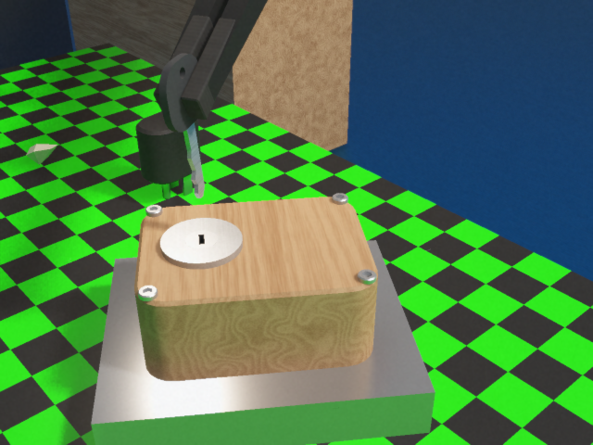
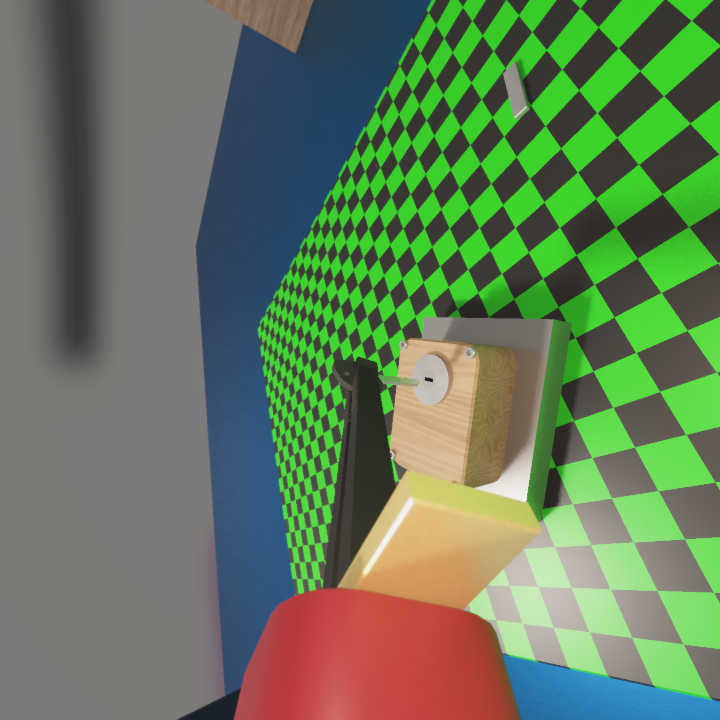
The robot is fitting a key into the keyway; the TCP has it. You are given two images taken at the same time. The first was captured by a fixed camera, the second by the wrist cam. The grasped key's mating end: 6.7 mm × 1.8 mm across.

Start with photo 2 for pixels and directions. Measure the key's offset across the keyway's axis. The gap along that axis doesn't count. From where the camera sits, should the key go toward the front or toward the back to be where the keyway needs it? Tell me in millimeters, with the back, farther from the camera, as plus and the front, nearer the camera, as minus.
+6.7 mm
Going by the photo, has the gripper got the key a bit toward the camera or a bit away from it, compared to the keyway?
A bit toward the camera, 6.7 mm.
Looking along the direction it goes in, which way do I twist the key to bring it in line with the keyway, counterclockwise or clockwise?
Twist it 27° counterclockwise.
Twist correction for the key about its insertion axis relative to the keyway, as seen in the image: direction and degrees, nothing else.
counterclockwise 27°
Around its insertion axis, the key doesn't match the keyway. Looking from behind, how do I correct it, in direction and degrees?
Counter-clockwise by 27°
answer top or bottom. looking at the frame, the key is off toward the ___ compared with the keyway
bottom
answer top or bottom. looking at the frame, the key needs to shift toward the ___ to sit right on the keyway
top
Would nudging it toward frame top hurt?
No
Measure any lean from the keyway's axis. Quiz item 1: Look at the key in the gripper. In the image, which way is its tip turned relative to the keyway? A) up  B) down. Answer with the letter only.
B
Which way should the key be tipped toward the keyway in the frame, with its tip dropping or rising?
rising
